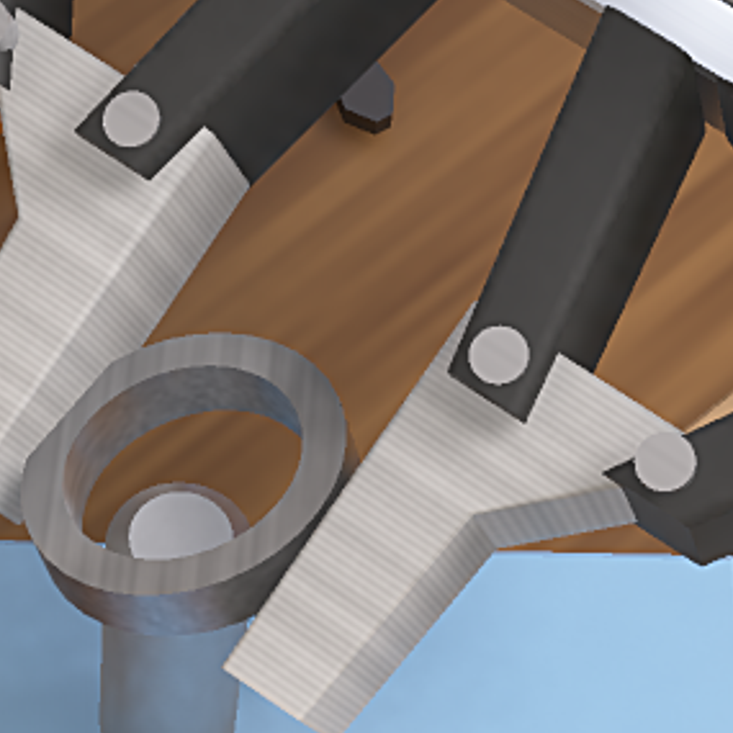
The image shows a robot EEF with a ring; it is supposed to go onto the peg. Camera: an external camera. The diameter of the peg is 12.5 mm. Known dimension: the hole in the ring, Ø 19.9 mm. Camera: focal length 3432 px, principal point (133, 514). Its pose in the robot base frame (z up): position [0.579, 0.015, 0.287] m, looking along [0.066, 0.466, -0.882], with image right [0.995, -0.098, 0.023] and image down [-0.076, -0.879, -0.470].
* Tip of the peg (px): (181, 537)
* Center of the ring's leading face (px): (200, 504)
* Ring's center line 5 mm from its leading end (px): (183, 465)
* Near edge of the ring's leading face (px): (180, 638)
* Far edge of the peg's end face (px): (184, 492)
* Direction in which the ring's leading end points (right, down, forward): [0.28, 0.62, 0.73]
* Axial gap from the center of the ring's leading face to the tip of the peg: 5 mm
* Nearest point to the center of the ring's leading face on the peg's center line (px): (183, 509)
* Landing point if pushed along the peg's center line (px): (197, 532)
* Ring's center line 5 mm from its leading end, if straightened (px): (202, 474)
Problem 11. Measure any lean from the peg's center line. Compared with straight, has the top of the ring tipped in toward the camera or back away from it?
It has tipped 11 degrees back away from the camera.
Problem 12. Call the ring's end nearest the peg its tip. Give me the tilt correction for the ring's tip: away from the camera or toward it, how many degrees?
Away from the camera, 11°
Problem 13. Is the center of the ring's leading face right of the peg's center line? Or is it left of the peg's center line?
Right
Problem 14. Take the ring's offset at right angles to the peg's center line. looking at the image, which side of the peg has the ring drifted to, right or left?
right
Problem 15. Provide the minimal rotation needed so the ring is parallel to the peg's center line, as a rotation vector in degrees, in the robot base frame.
[13, 16, 0]
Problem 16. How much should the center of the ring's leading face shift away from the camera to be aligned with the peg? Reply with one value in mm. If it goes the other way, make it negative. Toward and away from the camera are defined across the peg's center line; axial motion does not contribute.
-1
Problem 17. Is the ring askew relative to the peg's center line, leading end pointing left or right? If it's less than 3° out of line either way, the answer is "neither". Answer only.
Right
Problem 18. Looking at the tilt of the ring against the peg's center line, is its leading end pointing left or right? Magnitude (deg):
18° right
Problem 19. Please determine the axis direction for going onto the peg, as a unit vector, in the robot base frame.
[0.00, 0.00, -1.00]
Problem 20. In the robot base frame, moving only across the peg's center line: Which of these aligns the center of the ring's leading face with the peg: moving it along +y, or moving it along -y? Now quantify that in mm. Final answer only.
0 mm
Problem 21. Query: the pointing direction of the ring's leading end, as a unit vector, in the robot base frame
[0.28, -0.23, -0.93]
